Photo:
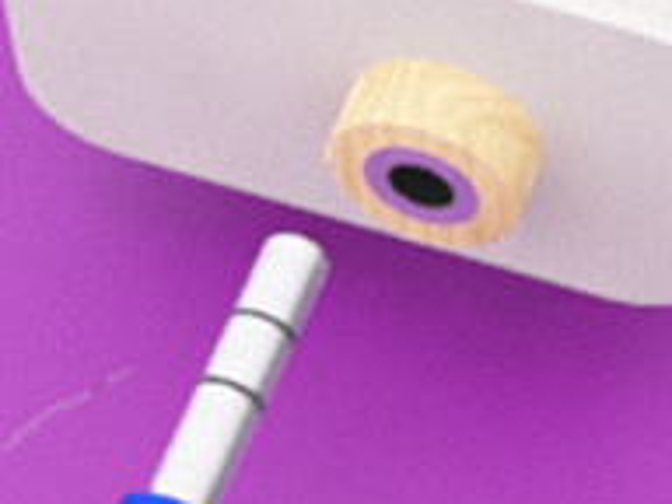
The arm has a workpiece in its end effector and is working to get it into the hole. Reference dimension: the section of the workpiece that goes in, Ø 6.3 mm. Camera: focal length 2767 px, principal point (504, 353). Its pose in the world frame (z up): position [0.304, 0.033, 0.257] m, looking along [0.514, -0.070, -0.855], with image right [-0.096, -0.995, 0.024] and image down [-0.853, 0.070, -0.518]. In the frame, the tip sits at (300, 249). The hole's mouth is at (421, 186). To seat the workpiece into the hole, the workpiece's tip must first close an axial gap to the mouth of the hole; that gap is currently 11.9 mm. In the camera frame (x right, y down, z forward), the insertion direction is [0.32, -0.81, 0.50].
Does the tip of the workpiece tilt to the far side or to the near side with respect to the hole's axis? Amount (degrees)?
1.8° to the near side
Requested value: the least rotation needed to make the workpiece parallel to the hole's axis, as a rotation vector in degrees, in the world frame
[1, 1, 1]
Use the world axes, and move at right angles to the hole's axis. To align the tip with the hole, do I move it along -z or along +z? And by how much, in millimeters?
2 mm -z
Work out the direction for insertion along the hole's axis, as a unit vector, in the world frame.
[0.91, -0.41, 0.00]
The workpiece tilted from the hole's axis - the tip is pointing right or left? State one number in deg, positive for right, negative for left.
0.8
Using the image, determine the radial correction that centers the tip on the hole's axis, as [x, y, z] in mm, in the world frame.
[-3.1, -7.0, -2.3]
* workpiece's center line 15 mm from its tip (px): (238, 381)
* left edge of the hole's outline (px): (387, 171)
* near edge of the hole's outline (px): (429, 168)
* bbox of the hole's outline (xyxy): [386, 162, 455, 209]
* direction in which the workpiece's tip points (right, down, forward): [0.34, -0.81, 0.47]
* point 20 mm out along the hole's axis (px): (348, 355)
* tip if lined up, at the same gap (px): (378, 285)
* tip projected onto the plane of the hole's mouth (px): (345, 150)
